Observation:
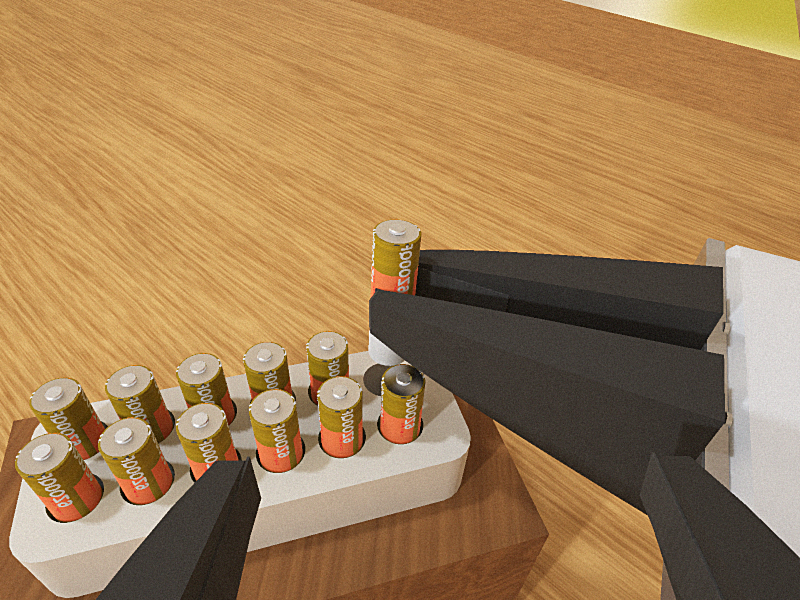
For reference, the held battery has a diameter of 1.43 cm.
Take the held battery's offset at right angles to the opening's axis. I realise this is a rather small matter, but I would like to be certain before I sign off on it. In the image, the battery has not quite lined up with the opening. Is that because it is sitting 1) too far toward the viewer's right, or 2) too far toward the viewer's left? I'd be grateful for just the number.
1

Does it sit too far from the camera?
No.

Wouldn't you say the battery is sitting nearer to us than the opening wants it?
Yes

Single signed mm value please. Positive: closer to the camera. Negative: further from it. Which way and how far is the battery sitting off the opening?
4

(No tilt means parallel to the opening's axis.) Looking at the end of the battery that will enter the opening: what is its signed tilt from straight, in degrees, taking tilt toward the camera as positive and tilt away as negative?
3°

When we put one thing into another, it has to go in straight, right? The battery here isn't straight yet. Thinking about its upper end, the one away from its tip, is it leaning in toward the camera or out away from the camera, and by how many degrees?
Out away from the camera, 3 degrees.
